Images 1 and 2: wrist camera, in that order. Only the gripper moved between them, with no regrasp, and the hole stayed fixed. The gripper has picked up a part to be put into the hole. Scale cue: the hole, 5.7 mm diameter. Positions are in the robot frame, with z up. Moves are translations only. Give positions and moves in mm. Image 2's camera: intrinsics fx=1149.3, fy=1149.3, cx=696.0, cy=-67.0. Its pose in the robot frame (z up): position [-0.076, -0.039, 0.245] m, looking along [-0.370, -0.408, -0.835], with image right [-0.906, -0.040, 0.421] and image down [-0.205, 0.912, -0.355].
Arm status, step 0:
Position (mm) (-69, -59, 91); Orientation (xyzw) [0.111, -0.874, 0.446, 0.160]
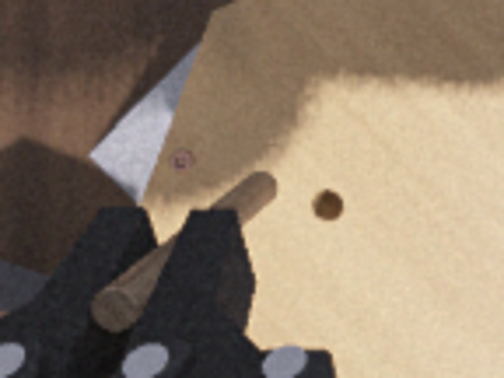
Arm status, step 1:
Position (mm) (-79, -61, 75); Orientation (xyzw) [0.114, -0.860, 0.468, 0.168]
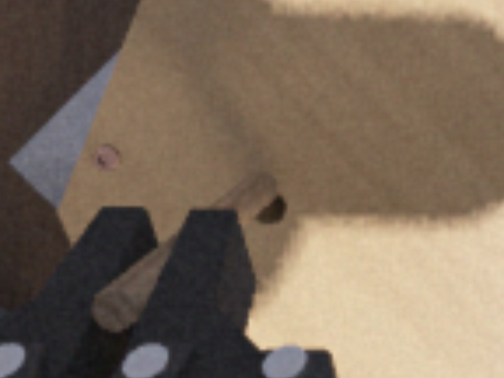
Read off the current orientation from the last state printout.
[0.114, -0.860, 0.468, 0.168]
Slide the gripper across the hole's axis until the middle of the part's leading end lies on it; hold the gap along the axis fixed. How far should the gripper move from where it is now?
(-1, 3, -2)
